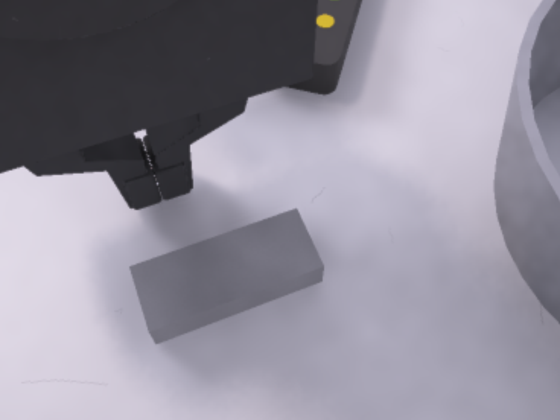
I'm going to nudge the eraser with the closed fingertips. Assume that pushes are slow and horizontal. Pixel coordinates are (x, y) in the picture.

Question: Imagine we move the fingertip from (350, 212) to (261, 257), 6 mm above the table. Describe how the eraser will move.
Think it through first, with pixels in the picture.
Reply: In the picture, it goes mostly left.
The center of mass is at (228, 274).
The push's line passes through the center of mass.
Pushing left, through the center of mass, slides it with almost no turn.
Answer: It slides along with almost no turn.
